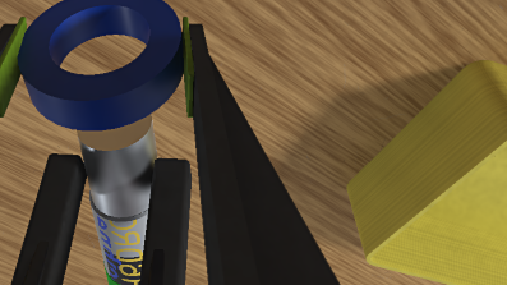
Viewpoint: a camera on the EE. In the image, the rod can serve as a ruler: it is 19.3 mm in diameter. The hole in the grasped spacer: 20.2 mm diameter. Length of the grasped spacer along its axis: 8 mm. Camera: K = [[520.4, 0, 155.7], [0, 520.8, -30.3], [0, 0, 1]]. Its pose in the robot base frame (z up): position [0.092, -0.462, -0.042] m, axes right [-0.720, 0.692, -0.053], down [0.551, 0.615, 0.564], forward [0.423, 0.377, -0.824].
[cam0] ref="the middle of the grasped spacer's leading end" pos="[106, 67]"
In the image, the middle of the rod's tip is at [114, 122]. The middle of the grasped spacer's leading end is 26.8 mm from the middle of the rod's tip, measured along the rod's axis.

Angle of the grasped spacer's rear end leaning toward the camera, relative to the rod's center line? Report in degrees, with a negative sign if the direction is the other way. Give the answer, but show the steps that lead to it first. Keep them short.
Leading end at [106, 67]
10 mm back along its center line: [98, 31]
If it were straight, that would be at [98, 26]
The difference has a component of 4.1 px toward the camera
At about 2.54 px/mm, that's 4.1 / 2.54 = 1.6 mm
Its rear end leans asin(1.6 / 10) = 9° that way, so its leading end points away from the camera
Answer: +9

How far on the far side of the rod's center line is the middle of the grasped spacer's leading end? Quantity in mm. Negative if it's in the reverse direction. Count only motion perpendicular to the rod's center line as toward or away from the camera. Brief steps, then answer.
Leading end at [106, 67], rod at [114, 122]
Gap along the axis ≈ 26.8 mm
Pushed straight on, it lands at [124, 164]
Its miss has a component of 42.8 px toward the camera
Scale that way ≈ 2.91 px/mm
Offset = 42.8 / 2.91 = 14.7 mm
Answer: -14.7

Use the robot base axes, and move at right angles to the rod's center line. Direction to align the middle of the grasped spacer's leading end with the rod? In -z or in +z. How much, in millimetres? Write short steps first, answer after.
Move right ≈ -0.6 mm, along [-0.75, 0.61, -0.26]
Move away from the camera ≈ 14.7 mm, along [0.31, -0.04, -0.95]
z: -0.6 × -0.26 + 14.7 × -0.95 = -13.8 mm
Answer: -z, 13.8 mm

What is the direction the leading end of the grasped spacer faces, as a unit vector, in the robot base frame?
[0.61, 0.79, -0.01]

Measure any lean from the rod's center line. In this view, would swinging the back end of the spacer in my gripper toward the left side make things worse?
Yes

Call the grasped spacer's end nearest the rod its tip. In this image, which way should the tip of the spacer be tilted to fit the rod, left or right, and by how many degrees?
Left, 2 degrees

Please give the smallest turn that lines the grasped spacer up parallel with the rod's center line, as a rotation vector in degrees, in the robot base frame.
[8, -6, 1]

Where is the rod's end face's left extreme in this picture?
[76, 131]

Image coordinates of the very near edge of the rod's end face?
[119, 149]

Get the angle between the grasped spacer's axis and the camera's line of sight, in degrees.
46°

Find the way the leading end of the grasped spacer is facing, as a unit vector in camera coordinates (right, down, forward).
[0.11, 0.82, 0.56]
